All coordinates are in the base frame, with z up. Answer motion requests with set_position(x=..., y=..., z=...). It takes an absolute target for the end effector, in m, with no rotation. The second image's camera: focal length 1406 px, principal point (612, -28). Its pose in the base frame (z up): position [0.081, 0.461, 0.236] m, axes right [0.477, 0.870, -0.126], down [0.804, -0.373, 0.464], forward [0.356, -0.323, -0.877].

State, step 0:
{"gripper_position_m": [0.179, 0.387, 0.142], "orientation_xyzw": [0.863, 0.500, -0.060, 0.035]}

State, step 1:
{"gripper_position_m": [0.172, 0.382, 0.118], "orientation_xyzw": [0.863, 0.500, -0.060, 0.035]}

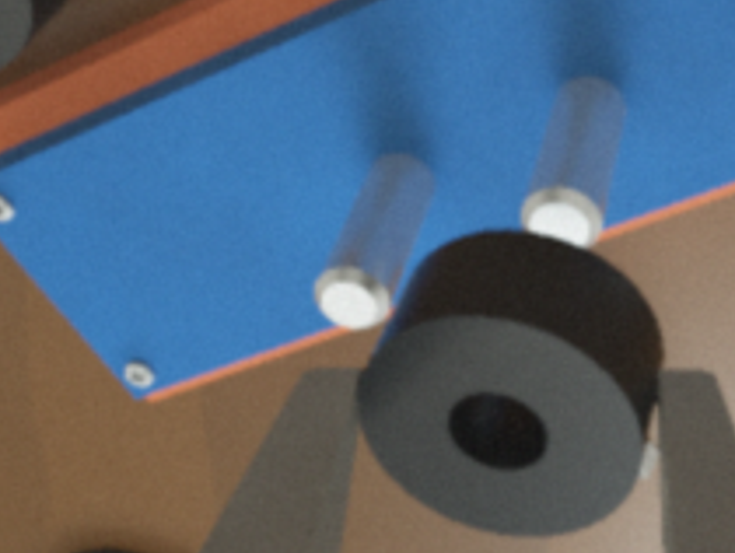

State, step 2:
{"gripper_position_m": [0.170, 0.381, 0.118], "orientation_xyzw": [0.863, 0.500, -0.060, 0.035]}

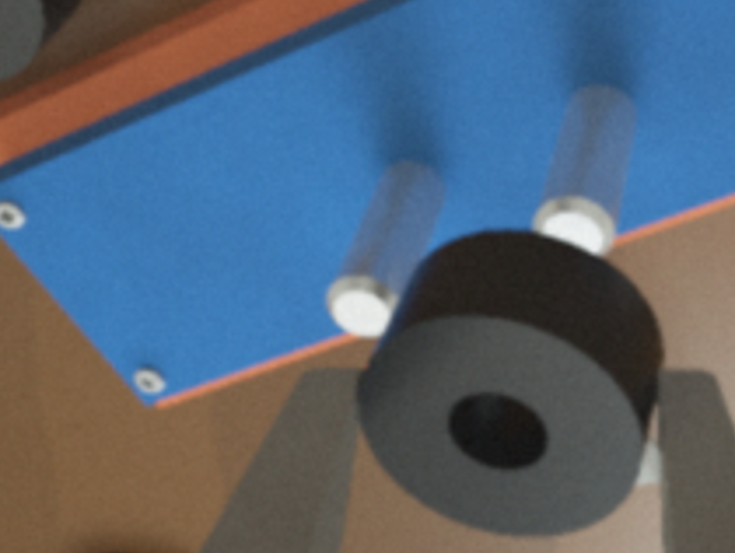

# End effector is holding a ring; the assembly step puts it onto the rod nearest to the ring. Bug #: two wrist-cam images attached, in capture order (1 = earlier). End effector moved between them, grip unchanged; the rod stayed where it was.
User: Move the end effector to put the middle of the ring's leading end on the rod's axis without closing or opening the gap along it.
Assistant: set_position(x=0.172, y=0.382, z=0.118)
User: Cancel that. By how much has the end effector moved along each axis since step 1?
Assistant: [-0.002, -0.001, 0.000]
